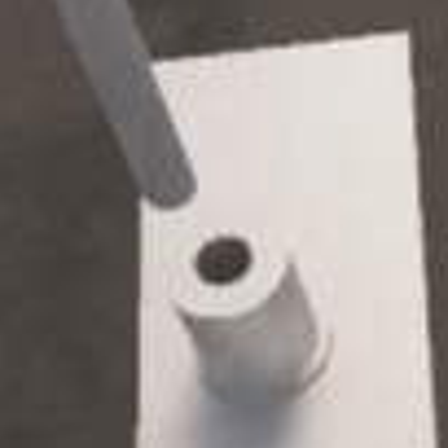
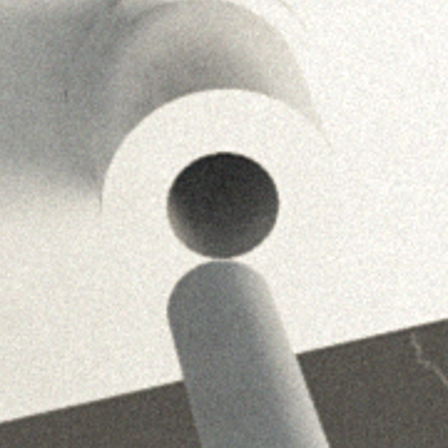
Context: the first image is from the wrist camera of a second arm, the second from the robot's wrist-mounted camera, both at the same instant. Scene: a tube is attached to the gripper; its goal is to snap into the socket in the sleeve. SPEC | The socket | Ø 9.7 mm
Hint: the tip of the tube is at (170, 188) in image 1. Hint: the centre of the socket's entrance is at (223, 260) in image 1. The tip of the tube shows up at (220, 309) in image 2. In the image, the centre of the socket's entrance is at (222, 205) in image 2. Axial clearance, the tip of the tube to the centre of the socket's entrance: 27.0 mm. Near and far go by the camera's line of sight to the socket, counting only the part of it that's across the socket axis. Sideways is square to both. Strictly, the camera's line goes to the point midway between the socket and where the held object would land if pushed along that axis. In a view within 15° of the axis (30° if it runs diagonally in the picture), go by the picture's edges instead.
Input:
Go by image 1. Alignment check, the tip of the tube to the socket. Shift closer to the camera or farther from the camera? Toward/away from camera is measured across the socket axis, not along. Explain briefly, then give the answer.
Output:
Image 1: leading end at (170, 188), socket at (223, 260)
Image 2: leading end at (220, 309), socket at (222, 205)
Let g be the gap along the axis, d the offset away from image 1's camera, and s the offset to the right in image 1
s ≈ -2.6 mm
In image 1 it looks 13.1 mm out along the axis: 0.53 g + 0.85 d + 0.01 s = 13.1
In image 2 it looks -2.1 mm across the axis (right is positive): 0.94 d + 0.33 s = -2.1
Solving: g = 26.9 mm, d = -1.3 mm
So: farther
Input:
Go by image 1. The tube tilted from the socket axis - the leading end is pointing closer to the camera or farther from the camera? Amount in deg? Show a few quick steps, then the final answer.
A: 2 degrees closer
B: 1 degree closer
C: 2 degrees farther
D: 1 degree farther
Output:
If it were straight, the tube would be seen about 34° from end-on
It's seen about 36° from end-on
Its back end leans 36 - 34 = 2° farther from the camera, so its leading end points closer to the camera
So: A
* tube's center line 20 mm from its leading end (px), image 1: (138, 112)
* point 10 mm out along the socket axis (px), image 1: (209, 230)
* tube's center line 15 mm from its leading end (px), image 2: (245, 389)
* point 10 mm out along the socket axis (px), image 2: (233, 247)
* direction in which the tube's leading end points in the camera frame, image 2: [-0.11, -0.40, 0.91]
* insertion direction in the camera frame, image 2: [-0.07, -0.40, 0.91]
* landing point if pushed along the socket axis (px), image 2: (192, 189)
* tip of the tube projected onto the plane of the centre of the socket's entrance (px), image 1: (211, 273)
